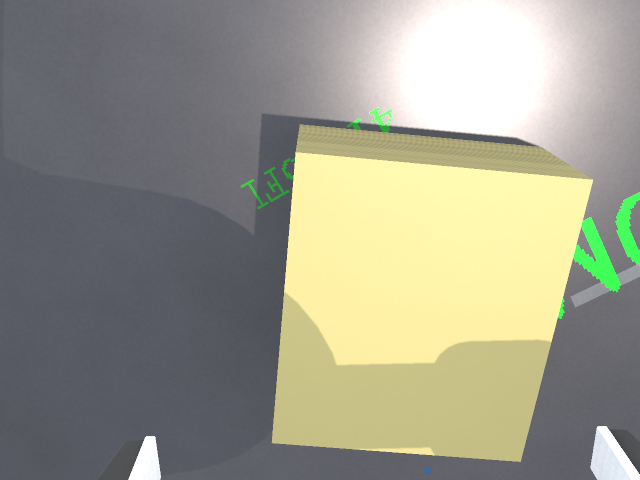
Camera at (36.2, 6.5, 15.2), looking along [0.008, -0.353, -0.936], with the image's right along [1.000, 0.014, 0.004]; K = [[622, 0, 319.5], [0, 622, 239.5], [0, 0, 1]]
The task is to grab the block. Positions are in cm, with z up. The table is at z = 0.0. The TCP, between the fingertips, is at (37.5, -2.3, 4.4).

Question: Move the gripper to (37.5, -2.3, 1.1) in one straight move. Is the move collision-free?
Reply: Yes

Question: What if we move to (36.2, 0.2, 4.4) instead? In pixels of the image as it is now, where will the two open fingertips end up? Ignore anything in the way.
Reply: (83, 352) and (548, 341)
